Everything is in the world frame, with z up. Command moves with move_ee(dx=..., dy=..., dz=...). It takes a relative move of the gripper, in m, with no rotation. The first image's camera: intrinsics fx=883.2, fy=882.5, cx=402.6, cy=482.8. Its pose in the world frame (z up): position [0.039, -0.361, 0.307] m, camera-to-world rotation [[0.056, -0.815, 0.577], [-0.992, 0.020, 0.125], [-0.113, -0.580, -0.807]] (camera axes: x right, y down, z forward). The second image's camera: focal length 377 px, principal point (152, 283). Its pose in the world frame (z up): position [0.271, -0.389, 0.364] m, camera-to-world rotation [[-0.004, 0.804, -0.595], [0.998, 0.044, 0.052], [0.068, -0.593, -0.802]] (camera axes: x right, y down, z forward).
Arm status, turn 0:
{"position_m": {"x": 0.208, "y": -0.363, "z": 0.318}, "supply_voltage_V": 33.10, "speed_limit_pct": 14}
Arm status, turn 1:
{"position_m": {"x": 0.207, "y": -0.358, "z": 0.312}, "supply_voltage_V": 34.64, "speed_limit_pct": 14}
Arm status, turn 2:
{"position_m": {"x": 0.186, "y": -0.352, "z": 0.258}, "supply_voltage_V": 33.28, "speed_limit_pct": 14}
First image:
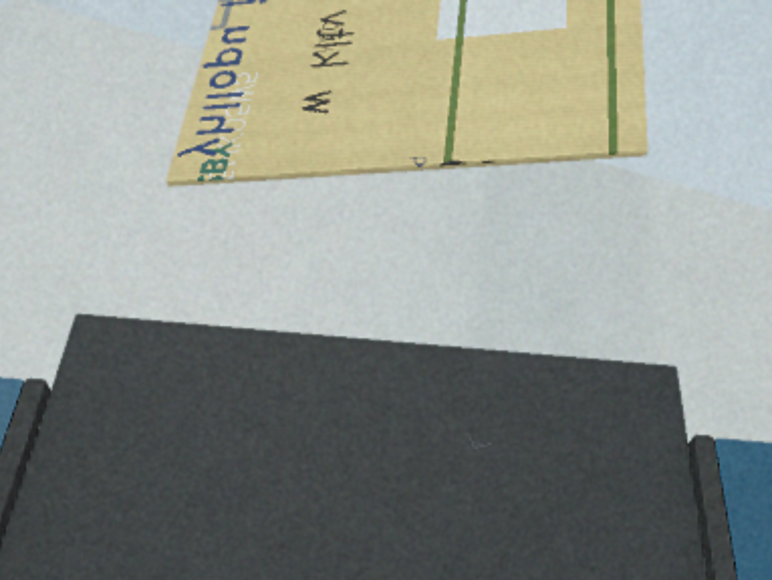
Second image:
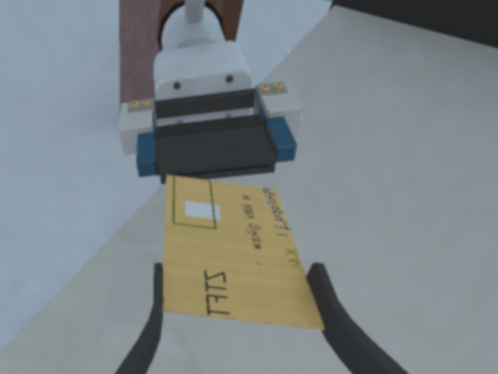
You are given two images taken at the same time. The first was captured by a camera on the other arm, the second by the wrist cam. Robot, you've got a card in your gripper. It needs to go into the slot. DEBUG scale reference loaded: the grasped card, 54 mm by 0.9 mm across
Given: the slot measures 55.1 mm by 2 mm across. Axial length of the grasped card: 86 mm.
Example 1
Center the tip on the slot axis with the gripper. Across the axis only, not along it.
move_ee(dx=0.001, dy=0.002, dz=-0.008)

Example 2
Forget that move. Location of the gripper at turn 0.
{"x": 0.208, "y": -0.363, "z": 0.318}
